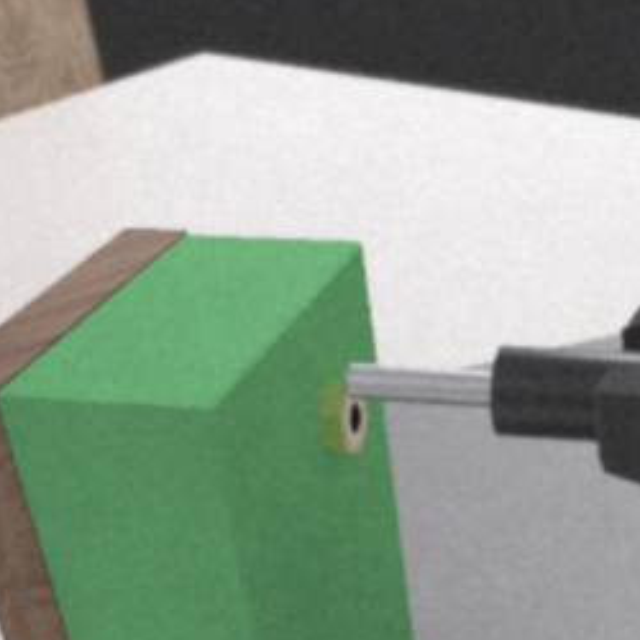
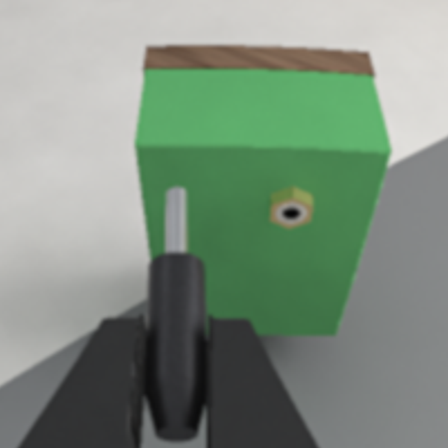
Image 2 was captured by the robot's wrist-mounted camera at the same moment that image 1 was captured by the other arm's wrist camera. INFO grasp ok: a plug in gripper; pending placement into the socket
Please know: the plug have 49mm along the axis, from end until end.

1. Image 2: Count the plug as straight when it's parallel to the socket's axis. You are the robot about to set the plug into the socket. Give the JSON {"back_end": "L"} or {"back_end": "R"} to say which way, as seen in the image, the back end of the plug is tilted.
{"back_end": "R"}
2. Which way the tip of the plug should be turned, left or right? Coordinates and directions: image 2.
It should be turned to the right.
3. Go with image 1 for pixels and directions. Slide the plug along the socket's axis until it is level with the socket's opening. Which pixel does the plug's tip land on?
[267, 376]
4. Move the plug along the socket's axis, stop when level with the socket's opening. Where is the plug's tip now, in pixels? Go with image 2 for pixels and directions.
[179, 156]
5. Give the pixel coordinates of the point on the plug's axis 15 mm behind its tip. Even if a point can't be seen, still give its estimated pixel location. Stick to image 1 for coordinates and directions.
[474, 388]
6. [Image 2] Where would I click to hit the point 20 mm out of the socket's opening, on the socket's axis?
[296, 287]
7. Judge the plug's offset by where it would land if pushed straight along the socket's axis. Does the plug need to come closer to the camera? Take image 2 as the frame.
No.
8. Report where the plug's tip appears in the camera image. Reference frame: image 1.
[347, 381]
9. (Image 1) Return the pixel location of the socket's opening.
[354, 418]
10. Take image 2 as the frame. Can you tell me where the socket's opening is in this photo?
[291, 213]
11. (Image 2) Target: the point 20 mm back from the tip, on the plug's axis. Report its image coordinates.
[176, 278]
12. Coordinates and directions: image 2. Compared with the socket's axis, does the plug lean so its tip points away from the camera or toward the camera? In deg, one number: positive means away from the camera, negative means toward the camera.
-1
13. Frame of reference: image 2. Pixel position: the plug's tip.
[177, 192]
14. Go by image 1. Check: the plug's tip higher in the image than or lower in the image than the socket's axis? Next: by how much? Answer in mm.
4.4 mm higher
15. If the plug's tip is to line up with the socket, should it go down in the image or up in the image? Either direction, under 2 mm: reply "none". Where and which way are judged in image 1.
down
